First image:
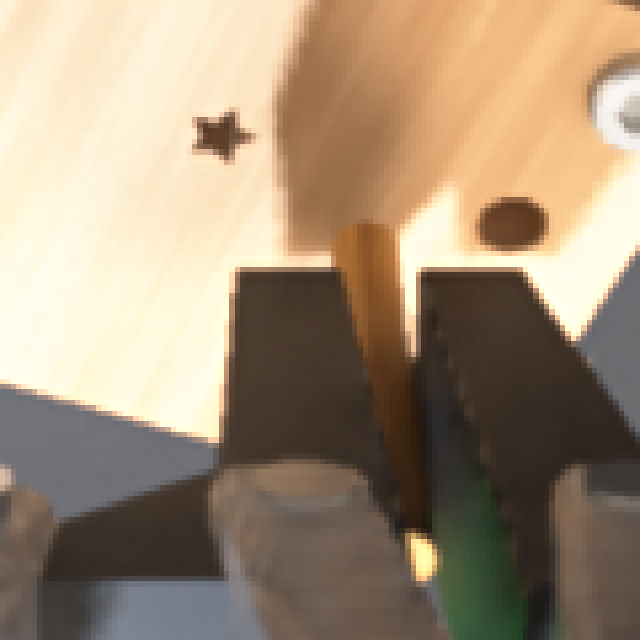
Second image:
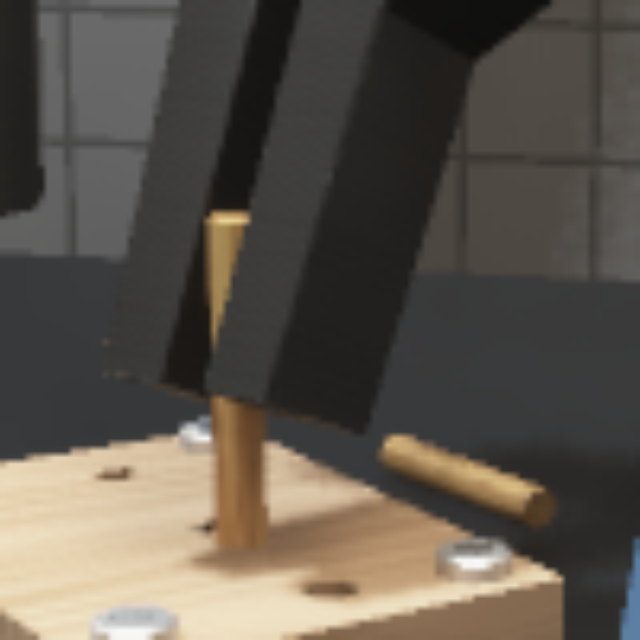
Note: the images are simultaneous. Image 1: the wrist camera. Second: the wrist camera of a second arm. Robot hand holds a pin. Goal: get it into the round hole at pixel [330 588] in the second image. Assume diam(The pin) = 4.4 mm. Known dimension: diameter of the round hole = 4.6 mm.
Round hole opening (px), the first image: (511, 226)
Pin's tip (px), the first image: (365, 248)
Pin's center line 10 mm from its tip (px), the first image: (375, 353)
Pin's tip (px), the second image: (241, 540)
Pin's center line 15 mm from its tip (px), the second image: (237, 367)
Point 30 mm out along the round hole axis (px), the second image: (327, 230)
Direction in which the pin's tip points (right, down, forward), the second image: [-0.02, 0.97, 0.24]
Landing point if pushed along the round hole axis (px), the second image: (242, 566)
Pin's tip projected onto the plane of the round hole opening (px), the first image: (362, 225)
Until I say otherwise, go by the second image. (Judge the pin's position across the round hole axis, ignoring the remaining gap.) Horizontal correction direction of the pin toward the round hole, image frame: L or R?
R
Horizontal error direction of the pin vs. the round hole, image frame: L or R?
L
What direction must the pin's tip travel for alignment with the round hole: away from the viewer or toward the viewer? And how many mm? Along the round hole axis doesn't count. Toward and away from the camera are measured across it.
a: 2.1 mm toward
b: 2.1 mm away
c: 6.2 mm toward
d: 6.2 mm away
c
